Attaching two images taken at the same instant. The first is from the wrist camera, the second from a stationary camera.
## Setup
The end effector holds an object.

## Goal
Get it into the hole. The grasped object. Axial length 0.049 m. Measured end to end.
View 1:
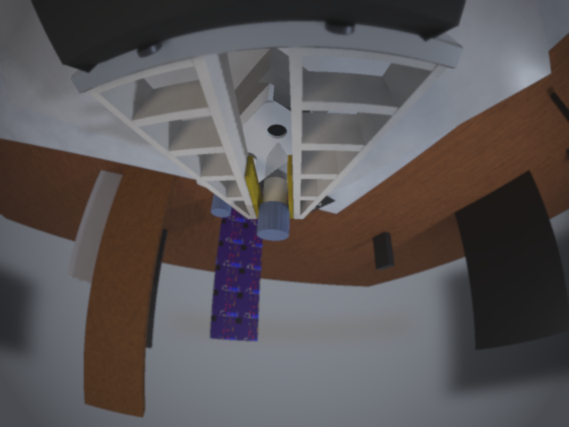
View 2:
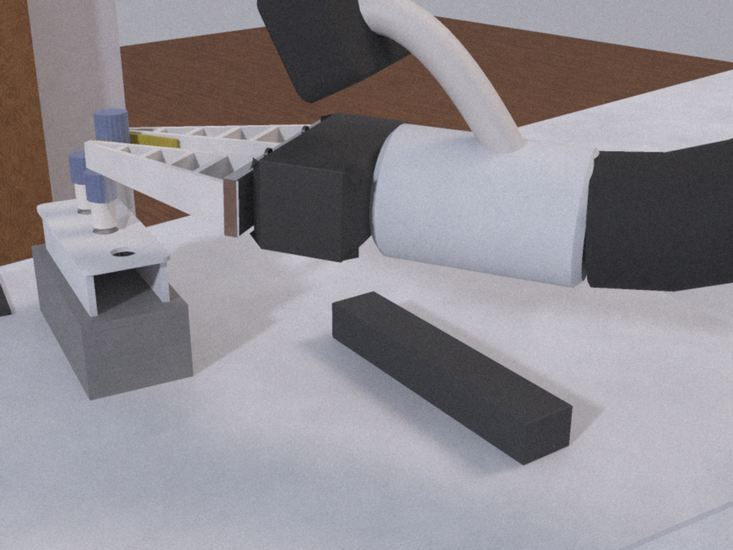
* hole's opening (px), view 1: (277, 131)
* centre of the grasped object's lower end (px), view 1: (278, 144)
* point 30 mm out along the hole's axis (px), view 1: (274, 175)
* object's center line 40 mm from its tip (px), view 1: (274, 214)
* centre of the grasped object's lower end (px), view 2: (122, 228)
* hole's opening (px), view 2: (123, 251)
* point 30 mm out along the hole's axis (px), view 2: (116, 184)
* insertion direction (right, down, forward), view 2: [0.00, 0.92, 0.39]
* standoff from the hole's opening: 11 mm
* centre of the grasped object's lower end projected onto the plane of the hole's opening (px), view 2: (124, 253)
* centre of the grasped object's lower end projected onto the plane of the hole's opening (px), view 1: (279, 129)
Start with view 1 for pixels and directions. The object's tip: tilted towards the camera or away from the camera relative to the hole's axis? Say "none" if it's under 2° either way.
none
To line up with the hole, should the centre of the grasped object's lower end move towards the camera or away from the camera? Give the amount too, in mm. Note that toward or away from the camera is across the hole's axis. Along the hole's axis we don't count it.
away, 2 mm
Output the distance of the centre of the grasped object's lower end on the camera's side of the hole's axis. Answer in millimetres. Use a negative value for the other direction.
2
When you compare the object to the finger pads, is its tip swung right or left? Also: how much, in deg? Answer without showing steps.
right, 1°
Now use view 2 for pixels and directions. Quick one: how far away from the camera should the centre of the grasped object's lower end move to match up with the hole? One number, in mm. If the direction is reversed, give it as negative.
2
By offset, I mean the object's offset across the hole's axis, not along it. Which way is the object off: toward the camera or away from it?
Toward the camera, 2 mm.
